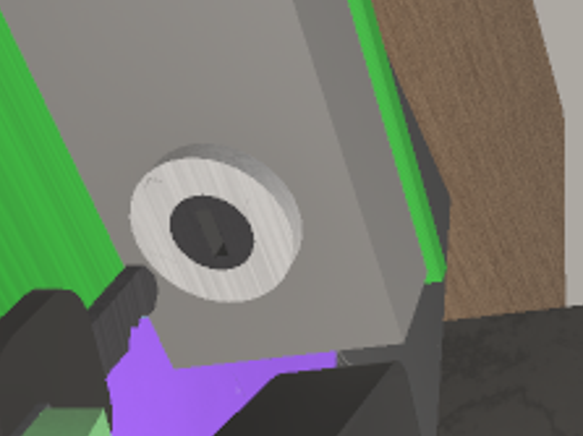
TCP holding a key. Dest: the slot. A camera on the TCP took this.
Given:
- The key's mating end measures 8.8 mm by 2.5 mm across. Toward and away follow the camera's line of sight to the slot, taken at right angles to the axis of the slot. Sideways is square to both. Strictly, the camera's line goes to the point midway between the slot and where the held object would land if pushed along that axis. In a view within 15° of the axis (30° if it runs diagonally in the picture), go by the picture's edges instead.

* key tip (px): [148, 282]
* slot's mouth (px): [212, 233]
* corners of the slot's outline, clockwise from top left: [194, 211], [210, 209], [228, 254], [214, 256]
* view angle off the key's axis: 33°
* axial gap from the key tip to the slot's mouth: 24 mm
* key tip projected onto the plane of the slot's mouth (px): [201, 210]
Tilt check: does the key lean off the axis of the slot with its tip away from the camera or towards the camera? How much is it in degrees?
7° away
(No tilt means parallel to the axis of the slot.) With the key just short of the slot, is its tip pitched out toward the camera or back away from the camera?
Back away from the camera
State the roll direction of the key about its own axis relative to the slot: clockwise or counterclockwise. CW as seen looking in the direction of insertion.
clockwise
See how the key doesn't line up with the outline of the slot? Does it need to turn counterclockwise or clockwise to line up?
counterclockwise
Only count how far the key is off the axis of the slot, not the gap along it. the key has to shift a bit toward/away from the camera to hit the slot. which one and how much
away, 3 mm
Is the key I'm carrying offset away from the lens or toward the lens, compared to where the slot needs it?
It's offset toward the lens.
